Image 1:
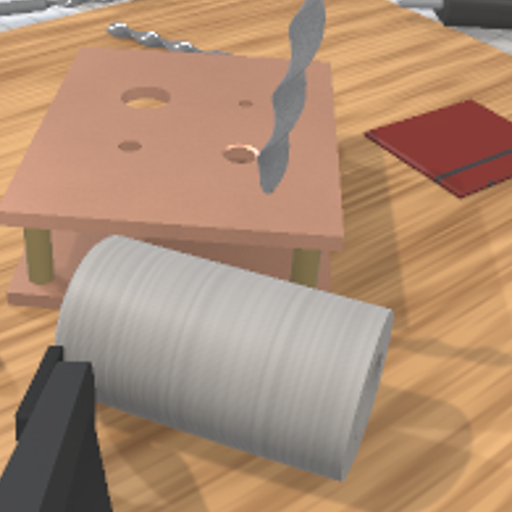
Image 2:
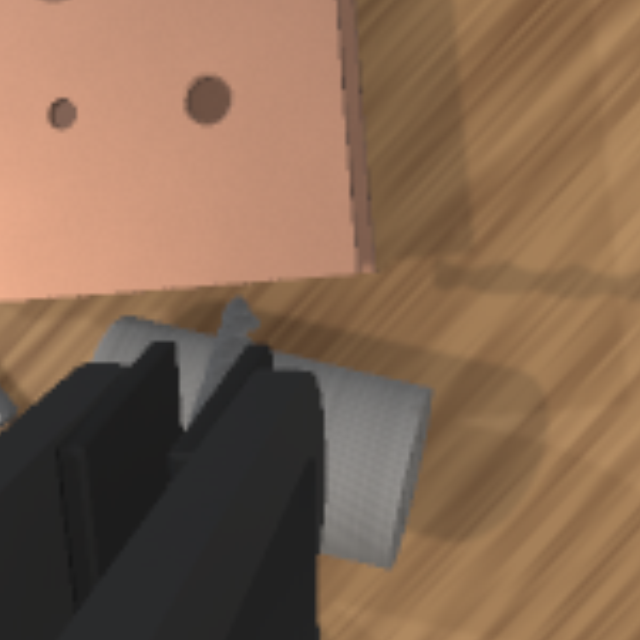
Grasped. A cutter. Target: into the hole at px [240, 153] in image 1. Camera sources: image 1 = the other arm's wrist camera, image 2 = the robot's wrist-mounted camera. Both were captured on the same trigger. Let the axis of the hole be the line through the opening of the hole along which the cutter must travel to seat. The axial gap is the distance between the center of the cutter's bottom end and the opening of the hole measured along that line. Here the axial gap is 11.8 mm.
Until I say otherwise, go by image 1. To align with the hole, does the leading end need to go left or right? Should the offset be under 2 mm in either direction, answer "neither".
Left
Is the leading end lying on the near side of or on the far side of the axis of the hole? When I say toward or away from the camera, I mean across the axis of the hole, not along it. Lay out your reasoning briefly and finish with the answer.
Image 1: leading end at [266, 183], hole at [240, 153]
Image 2: leading end at [242, 313], hole at [207, 99]
Let g be the gap along the axis, d the offset away from image 1's camera, and s the offset to the right in image 1
s ≈ 4.9 mm
In image 1 it looks -4.4 mm out along the axis: 0.87 g + 0.5 d - 0.01 s = -4.4
In image 2 it looks 23.0 mm across the axis (down is positive): -0.86 d - 0.5 s = 23.0
Solving: g = 12.0 mm, d = -29.6 mm
=> Near side
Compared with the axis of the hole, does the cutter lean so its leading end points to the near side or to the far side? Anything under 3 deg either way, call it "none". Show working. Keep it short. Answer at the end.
If it were straight, the cutter would be seen about 58° from end-on
It's seen about 47° from end-on
Its tail end leans 58 - 47 = 11° to the near side, so its leading end points to the far side
=> Far side
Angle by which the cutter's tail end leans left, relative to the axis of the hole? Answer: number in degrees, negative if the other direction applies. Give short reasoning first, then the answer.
Leading end at [266, 183]
30 mm back along its center line: [307, 25]
If it were straight, that would be at [279, 2]
The difference has a component of 28.5 px right
At about 7.22 px/mm, that's 28.5 / 7.22 = 3.9 mm
Its tail end leans asin(3.9 / 30) = 7° that way, so its leading end points left
=> -7
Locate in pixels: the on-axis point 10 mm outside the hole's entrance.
[242, 106]
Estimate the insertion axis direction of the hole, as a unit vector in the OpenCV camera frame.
[-0.02, 0.83, 0.55]
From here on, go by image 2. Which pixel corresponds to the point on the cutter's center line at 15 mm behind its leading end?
[235, 341]
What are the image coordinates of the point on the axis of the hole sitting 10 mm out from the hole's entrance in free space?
[189, 91]
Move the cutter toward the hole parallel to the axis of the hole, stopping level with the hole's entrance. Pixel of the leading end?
[261, 310]
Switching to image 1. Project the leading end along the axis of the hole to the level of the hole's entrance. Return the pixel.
[261, 244]
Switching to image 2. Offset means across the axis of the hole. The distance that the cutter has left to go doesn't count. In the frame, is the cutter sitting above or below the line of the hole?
Below
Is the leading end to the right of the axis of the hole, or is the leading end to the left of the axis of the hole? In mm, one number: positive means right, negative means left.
+8.0
